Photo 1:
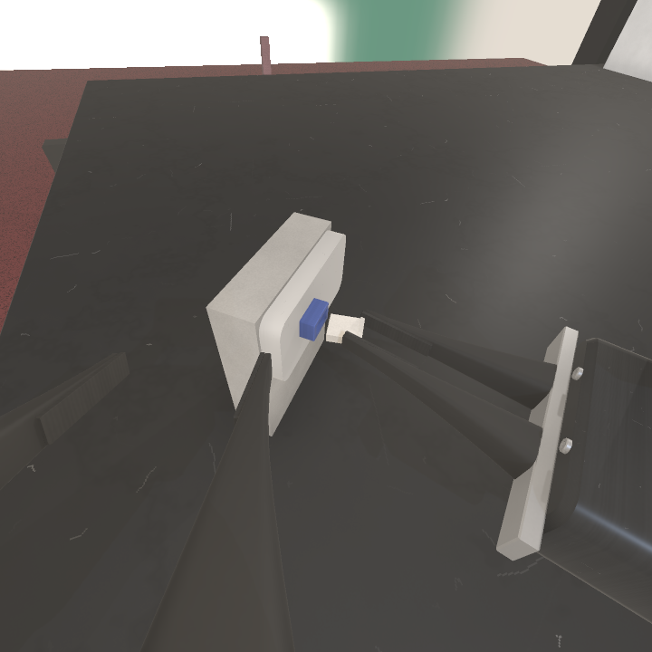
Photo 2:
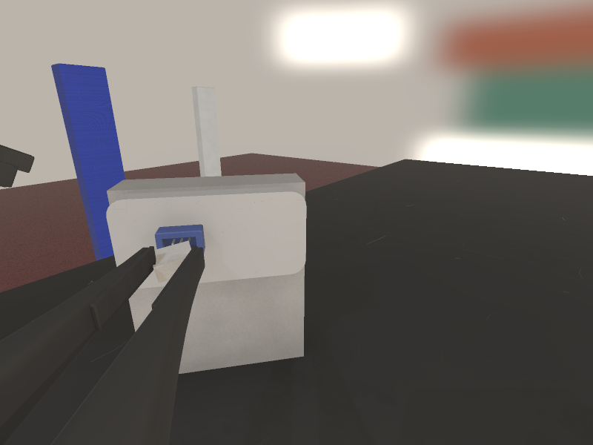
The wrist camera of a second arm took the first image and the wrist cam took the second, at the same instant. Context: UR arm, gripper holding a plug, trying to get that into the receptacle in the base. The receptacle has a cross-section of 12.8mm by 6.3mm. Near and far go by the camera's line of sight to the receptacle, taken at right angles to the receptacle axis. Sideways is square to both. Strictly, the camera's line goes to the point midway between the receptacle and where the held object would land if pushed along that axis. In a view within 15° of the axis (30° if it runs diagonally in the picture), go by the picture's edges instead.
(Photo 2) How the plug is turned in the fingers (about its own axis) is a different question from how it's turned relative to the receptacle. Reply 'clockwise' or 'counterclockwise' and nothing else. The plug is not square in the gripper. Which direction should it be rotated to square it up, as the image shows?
clockwise
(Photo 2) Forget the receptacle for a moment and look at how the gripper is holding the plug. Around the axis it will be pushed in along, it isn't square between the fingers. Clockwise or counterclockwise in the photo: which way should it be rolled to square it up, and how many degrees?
clockwise, 9 degrees
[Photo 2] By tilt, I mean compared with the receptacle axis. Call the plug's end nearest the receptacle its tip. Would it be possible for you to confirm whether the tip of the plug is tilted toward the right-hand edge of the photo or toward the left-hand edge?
It is tilted toward the left-hand edge.
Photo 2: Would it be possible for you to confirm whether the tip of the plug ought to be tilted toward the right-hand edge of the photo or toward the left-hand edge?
It ought to be tilted toward the right-hand edge.
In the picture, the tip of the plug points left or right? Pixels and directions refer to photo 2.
left
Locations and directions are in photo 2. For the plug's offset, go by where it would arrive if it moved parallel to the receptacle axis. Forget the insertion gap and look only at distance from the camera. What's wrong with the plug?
Too far from the camera.
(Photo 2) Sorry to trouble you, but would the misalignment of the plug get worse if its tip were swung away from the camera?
Yes
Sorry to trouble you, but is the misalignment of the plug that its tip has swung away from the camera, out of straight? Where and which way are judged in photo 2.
Yes
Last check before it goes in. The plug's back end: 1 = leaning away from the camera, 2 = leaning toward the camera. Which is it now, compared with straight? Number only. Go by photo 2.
2
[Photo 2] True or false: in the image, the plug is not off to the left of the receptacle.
False
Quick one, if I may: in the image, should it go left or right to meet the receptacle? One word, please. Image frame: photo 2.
right
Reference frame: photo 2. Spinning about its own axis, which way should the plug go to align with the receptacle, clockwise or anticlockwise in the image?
It should go clockwise.
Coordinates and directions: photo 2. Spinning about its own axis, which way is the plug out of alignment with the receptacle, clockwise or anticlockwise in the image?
It's out anticlockwise.
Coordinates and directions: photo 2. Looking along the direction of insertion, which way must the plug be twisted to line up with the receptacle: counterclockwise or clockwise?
clockwise
